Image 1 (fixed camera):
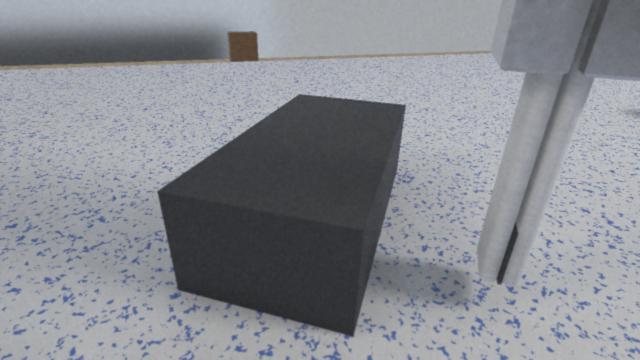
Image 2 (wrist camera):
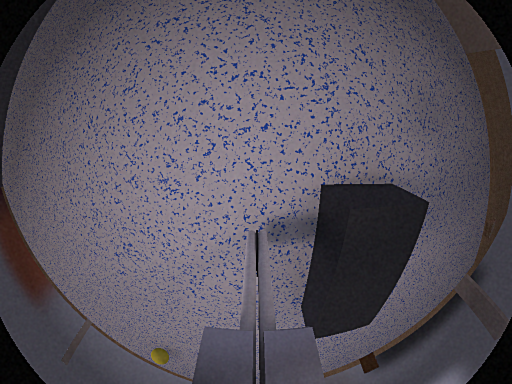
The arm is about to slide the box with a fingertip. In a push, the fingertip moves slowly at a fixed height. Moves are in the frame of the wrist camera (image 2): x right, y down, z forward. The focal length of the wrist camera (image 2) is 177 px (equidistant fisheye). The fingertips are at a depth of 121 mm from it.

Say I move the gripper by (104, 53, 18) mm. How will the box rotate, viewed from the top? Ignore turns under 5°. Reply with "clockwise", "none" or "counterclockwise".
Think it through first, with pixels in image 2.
The push goes from (256, 243) to (361, 281).
In image 2, it goes mostly right.
The center of mass is at (355, 272). Projected to the push's height, it's at (351, 265).
The push's line passes below the center of mass.
Pushing right, below the center of mass, turns it counterclockwise.
Answer: counterclockwise
